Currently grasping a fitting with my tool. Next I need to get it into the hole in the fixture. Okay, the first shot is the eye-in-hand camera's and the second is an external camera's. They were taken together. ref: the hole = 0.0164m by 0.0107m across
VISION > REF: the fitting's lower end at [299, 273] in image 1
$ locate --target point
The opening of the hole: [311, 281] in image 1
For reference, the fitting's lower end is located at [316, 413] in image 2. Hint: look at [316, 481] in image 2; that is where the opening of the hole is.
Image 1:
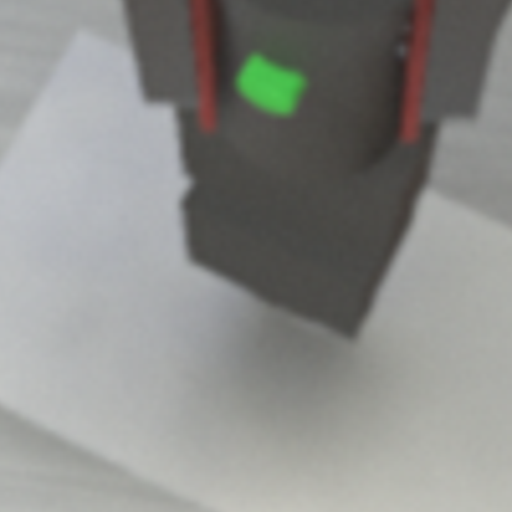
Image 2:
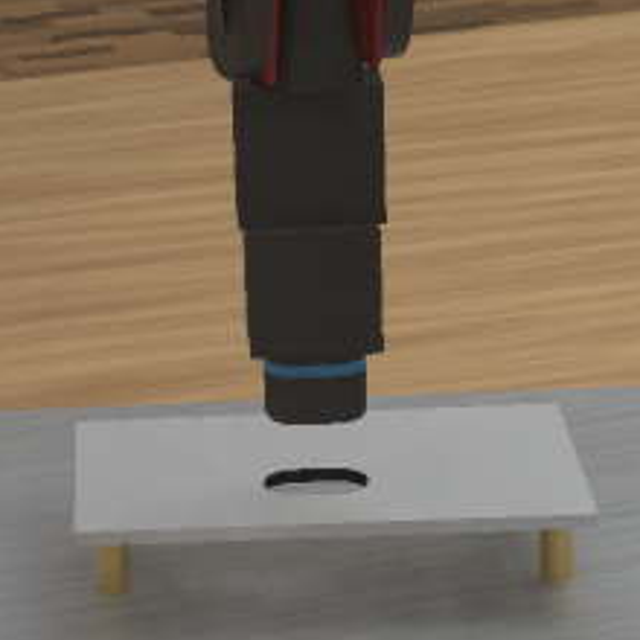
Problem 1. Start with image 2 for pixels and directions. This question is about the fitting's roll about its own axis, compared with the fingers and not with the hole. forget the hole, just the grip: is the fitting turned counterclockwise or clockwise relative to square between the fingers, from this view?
clockwise

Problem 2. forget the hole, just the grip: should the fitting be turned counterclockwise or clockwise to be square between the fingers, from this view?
counterclockwise
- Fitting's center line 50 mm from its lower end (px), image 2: [307, 104]

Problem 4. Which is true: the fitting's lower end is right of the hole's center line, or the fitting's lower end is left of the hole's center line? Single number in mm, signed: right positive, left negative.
+0.3
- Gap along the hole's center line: 10.3 mm

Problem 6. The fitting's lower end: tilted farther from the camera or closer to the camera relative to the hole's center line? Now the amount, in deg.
0°
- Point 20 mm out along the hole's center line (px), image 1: [315, 228]
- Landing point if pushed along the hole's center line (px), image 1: [298, 298]

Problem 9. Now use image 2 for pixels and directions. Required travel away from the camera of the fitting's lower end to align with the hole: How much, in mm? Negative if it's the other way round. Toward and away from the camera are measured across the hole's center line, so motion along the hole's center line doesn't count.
-2.7

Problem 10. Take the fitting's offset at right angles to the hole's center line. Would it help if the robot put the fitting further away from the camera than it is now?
No
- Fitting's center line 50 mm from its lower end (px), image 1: [308, 110]
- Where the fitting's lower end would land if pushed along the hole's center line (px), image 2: [317, 474]
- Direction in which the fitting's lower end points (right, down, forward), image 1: [0.00, 0.38, 0.93]

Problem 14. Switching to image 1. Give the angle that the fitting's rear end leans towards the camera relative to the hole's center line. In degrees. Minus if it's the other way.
0
